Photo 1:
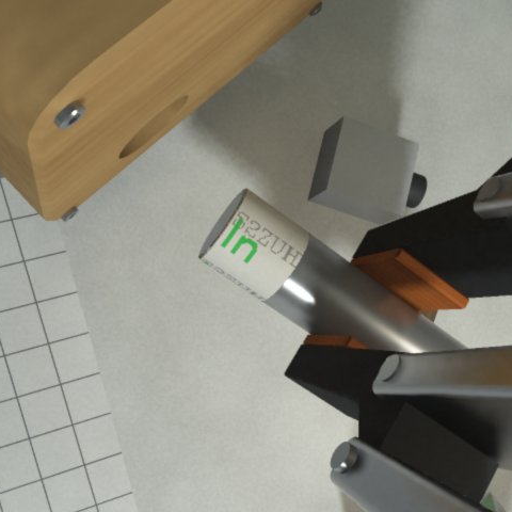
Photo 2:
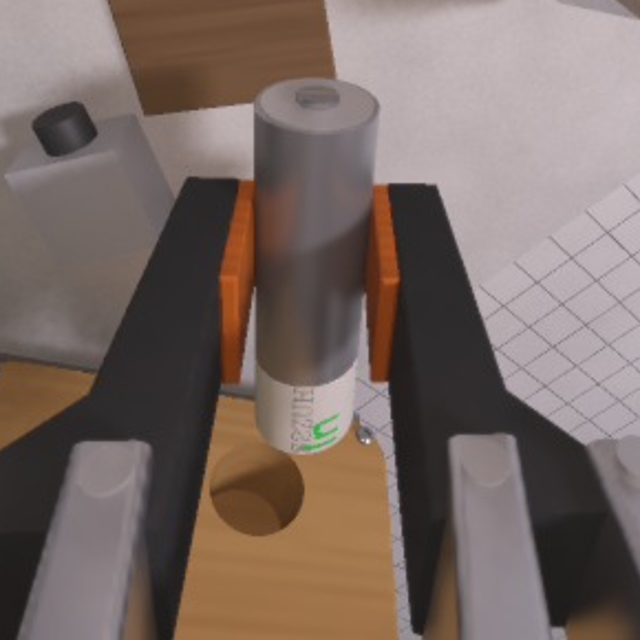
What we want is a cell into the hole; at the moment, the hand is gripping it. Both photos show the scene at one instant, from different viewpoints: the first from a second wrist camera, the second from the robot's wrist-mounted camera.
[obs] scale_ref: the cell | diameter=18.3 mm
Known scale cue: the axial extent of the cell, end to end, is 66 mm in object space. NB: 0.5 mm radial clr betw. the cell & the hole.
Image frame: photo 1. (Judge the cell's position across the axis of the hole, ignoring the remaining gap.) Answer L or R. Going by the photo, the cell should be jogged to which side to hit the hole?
R

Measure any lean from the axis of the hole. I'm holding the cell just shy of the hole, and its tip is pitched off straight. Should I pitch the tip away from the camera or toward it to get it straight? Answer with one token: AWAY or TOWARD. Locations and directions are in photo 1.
AWAY

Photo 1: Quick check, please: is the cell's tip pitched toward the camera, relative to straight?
Yes

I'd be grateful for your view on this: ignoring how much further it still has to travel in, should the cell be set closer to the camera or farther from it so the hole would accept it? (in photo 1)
farther

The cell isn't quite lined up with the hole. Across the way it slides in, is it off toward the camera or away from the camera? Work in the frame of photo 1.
toward

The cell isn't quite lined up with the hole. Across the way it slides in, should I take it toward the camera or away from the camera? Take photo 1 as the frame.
away

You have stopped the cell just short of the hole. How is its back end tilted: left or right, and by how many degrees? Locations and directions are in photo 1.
Right, 14°

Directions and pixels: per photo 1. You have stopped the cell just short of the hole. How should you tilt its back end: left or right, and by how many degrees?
Left, 14°
